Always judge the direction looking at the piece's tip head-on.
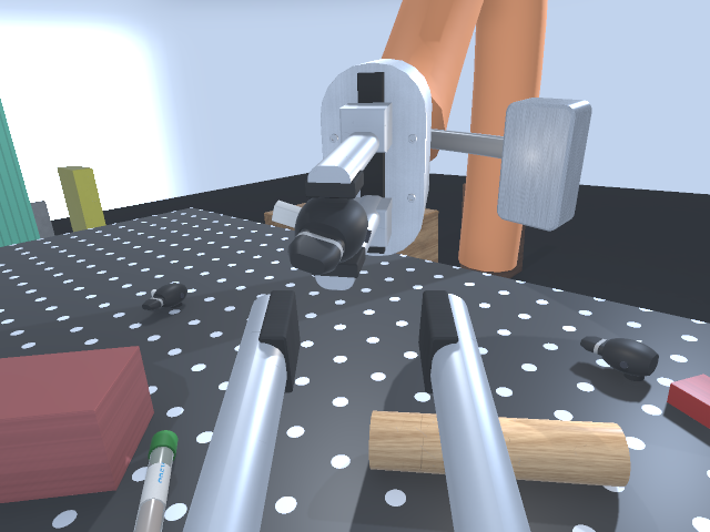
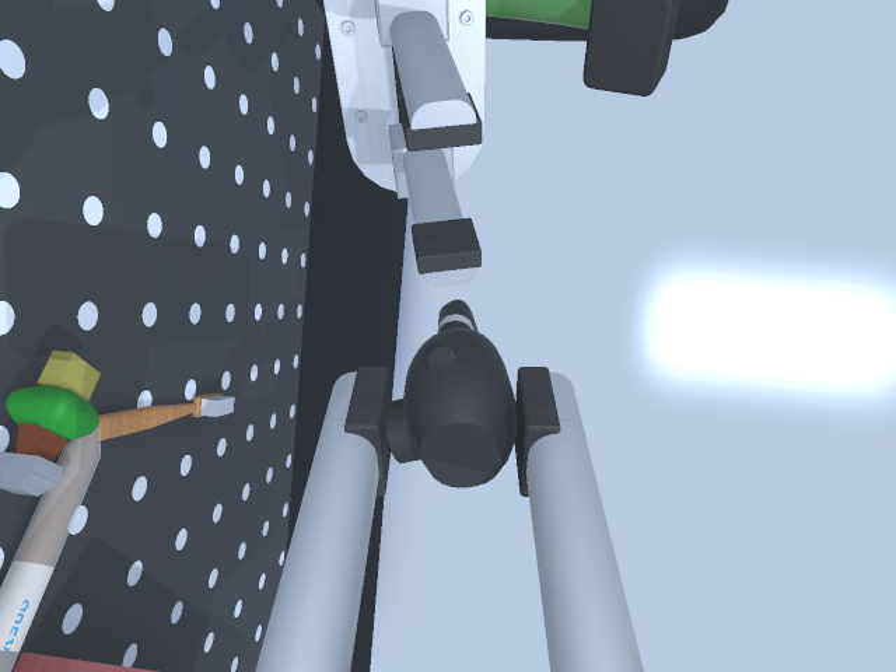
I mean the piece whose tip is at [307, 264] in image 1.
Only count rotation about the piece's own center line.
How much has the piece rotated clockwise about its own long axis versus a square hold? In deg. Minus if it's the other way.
16
